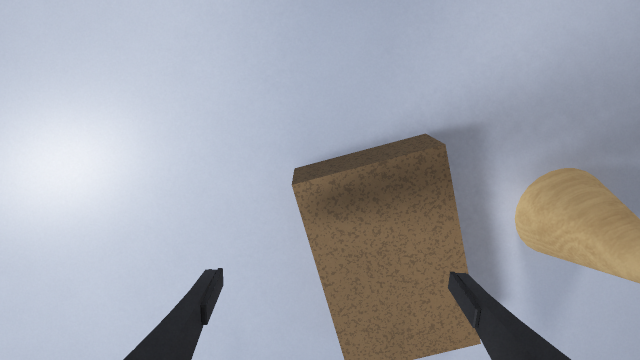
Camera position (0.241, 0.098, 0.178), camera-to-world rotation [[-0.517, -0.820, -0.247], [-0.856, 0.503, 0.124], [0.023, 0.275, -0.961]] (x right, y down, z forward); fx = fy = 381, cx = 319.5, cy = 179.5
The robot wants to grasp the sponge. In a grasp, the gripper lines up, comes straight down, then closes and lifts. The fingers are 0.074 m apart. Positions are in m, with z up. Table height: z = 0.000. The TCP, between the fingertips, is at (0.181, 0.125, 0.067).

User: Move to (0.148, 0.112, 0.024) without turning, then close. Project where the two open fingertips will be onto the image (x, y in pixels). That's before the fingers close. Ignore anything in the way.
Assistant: (310, 269) and (472, 271)

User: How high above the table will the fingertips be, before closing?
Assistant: 0.024 m

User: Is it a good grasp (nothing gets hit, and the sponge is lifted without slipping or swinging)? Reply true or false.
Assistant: true

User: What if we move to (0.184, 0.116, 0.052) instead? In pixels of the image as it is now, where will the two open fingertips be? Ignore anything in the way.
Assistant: (247, 237) and (452, 240)

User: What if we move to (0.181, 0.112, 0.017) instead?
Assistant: (272, 204) and (436, 207)

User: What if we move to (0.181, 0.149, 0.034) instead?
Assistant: (193, 262) and (371, 265)

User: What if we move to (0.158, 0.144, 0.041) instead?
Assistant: (231, 307) and (409, 309)
